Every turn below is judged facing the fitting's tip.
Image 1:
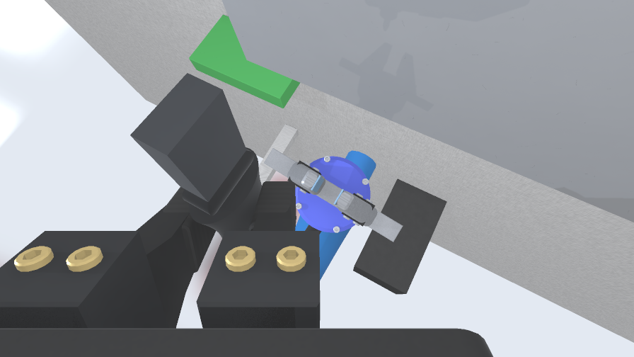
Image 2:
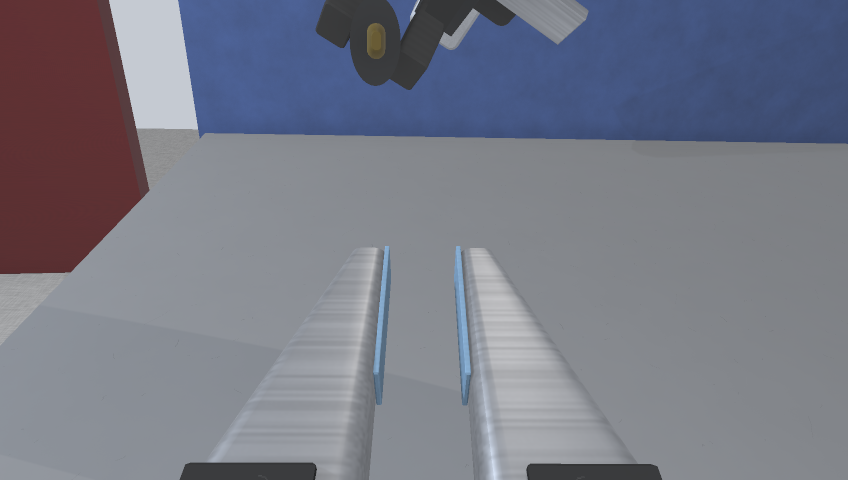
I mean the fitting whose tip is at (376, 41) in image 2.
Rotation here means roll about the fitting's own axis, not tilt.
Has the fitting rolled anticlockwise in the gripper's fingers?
yes

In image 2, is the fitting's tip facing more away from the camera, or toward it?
toward

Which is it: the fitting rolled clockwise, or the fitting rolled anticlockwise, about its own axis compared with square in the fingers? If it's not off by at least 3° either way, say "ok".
anticlockwise
